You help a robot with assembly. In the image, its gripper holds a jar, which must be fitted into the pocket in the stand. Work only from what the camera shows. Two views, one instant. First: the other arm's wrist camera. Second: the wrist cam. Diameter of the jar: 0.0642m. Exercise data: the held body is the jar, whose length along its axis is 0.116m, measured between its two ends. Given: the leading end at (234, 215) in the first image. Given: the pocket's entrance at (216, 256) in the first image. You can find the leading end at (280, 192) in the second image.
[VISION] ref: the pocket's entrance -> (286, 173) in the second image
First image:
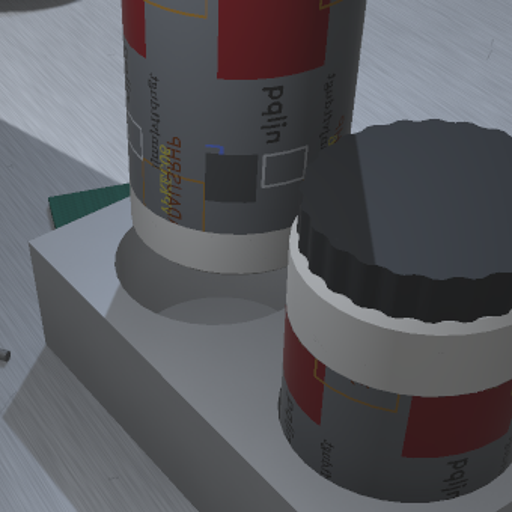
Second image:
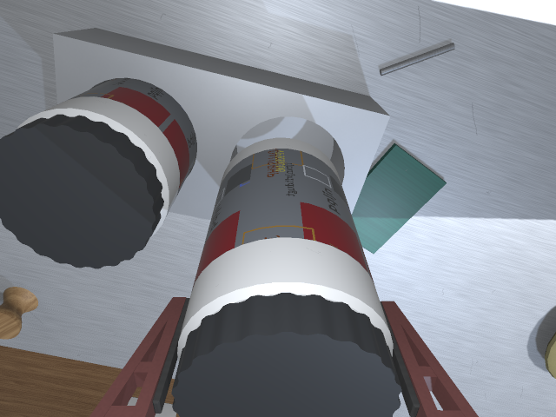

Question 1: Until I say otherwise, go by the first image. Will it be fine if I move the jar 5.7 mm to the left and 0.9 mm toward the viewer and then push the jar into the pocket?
No. Swing the jar's tail end 2.0° toward the viewer, pivoting on its leading end. Then make that move, and push it straight in.

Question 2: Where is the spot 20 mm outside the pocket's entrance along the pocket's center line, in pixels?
(216, 204)

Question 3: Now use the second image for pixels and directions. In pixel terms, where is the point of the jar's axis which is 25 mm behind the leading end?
(281, 218)

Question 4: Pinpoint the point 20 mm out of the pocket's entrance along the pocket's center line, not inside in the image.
(287, 189)

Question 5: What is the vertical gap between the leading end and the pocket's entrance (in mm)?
15.0

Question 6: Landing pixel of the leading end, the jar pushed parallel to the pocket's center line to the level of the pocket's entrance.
(280, 180)

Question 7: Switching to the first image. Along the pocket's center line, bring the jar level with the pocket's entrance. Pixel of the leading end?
(234, 254)
